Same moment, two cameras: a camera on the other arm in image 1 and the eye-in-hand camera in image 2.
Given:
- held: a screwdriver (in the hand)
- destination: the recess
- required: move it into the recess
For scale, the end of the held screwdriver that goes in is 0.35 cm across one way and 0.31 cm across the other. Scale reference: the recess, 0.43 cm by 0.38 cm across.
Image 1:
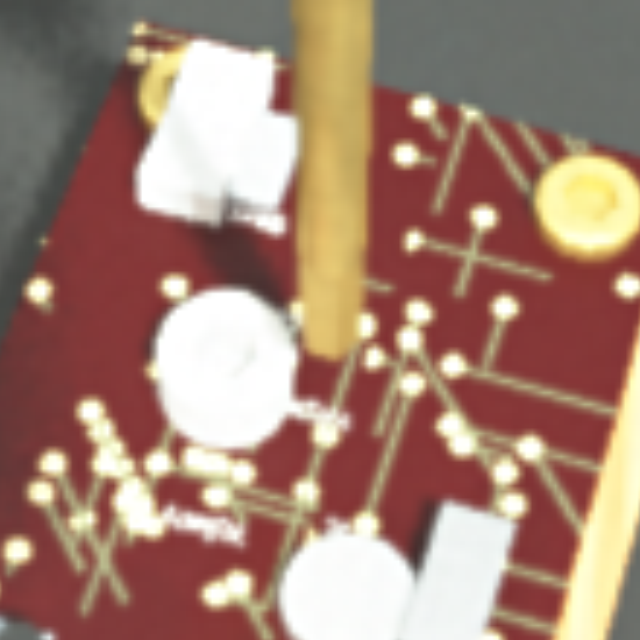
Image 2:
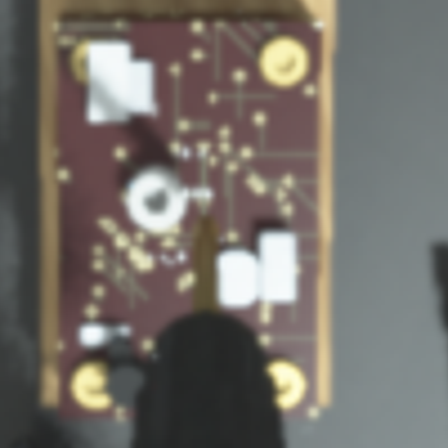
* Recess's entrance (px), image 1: (226, 347)
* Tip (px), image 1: (330, 333)
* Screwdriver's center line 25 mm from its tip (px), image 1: (331, 90)
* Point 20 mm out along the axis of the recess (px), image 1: (228, 162)
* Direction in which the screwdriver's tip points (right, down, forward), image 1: [0.03, 0.44, 0.90]
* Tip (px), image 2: (205, 226)
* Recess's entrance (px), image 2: (156, 201)
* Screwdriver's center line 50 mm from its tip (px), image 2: (207, 342)
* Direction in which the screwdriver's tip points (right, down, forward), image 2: [0.01, -0.17, 0.99]
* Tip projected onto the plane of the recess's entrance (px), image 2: (204, 214)
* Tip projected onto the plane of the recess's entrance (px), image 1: (324, 404)

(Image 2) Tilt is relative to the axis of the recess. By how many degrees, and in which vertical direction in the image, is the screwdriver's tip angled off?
3° up

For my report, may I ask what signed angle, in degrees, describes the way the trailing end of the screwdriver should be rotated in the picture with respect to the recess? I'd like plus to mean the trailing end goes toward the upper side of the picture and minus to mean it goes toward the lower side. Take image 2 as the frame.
+3°

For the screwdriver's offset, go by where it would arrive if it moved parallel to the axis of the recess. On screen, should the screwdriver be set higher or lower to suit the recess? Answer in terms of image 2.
higher

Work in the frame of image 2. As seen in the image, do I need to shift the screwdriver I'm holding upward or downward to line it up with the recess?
upward
